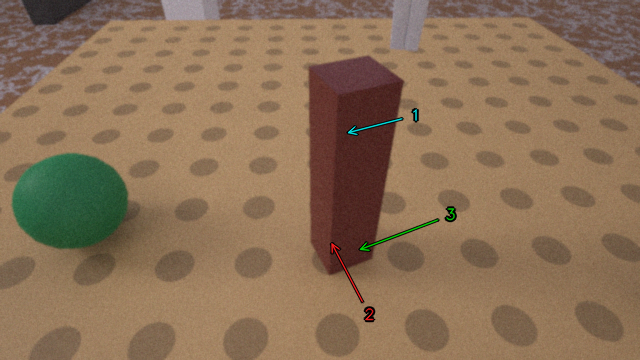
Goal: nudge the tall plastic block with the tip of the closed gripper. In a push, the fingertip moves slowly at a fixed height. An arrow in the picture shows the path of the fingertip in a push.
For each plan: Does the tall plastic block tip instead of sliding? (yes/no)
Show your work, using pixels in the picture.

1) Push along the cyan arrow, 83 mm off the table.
Center of mass: (346, 180)
Path: (401, 118) to (348, 132)
The push is 83 mm up, and the edge of the base is 14 mm past the center of mass.
Tipping takes table friction over about 0.2, and most tables have more.
Answer: yes
